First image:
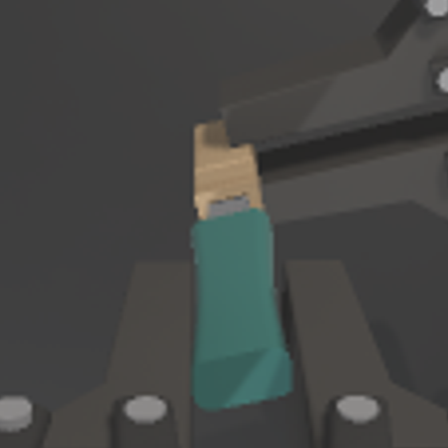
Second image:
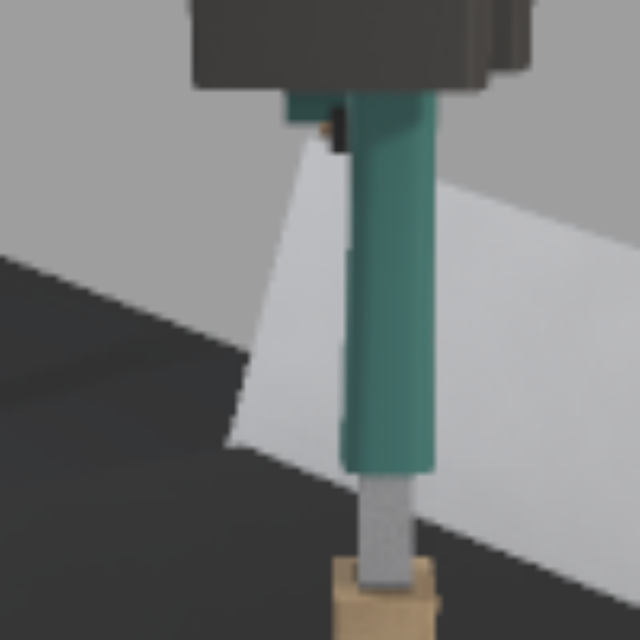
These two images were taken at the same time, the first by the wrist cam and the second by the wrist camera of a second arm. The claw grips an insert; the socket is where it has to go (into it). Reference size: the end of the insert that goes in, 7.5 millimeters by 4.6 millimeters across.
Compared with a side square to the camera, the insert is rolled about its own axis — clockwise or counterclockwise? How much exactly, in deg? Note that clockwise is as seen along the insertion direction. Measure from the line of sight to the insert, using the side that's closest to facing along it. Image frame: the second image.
Hard to tell from this view: probably between 12 degrees clockwise and 24 degrees counterclockwise. I'd look again from closer, or from another side.

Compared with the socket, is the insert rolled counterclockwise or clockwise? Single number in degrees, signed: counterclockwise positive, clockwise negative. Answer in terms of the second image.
0

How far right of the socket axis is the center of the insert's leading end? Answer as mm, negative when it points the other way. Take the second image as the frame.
0.0

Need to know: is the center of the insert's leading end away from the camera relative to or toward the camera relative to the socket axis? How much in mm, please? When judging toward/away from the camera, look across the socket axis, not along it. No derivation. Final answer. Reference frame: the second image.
toward, 0.1 mm

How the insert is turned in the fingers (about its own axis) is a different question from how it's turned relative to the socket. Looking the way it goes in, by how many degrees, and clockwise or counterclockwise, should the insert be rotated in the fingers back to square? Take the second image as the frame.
It should be rotated 14° clockwise back to square.
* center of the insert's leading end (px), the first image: (230, 210)
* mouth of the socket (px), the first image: (230, 210)
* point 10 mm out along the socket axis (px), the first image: (231, 231)
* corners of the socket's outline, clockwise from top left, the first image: (207, 203), (247, 193), (252, 217), (212, 226)
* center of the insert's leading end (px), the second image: (383, 573)
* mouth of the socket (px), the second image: (383, 577)
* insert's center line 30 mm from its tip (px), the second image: (390, 224)
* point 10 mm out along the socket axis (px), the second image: (385, 468)
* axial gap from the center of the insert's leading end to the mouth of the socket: 0.4 mm
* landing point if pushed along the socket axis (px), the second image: (383, 578)
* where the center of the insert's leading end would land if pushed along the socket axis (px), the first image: (230, 209)
